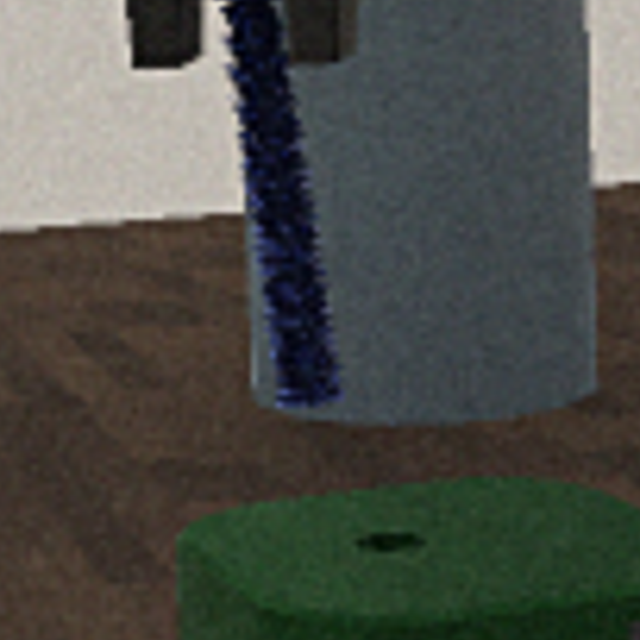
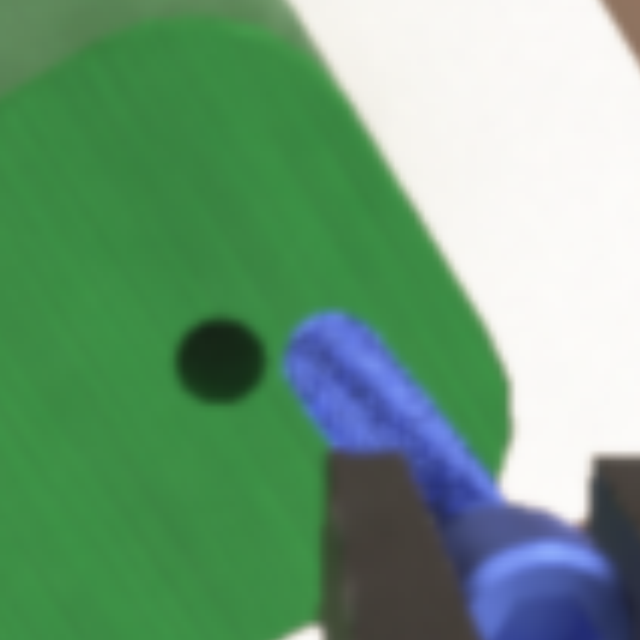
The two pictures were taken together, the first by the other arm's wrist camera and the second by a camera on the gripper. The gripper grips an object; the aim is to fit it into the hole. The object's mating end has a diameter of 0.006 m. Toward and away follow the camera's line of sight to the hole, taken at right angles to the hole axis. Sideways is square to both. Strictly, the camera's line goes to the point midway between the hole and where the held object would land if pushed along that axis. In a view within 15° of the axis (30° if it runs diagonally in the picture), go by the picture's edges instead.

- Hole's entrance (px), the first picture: [389, 542]
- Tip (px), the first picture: [311, 401]
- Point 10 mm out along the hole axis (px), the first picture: [385, 428]
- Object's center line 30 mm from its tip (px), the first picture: [257, 51]
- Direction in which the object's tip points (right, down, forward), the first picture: [0.16, 0.98, 0.10]
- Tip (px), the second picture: [330, 357]
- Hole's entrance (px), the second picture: [220, 361]
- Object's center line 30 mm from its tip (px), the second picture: [475, 548]
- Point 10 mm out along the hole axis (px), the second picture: [234, 412]
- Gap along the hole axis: 13 mm
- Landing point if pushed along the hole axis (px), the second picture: [304, 292]
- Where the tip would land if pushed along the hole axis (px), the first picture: [317, 555]

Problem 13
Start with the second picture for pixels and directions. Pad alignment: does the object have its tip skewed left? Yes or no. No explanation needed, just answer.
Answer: Yes

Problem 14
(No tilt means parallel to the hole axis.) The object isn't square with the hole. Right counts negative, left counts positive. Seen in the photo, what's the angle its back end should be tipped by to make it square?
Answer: 6°

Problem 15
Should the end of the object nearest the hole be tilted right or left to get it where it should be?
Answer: right

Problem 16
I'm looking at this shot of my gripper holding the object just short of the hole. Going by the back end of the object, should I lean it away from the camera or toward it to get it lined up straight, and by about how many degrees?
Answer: Toward the camera, 2°

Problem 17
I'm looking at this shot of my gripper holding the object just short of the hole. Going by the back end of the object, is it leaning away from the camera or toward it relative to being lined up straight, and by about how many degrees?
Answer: Away from the camera, 2°

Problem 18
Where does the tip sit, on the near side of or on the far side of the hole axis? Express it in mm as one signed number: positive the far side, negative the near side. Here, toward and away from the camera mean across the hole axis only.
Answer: -3

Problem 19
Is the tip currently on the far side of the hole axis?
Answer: No

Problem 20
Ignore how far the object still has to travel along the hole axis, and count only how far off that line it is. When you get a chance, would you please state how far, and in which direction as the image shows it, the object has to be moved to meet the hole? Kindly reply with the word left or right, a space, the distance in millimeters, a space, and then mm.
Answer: left 7 mm

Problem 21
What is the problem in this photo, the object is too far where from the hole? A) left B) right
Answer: B
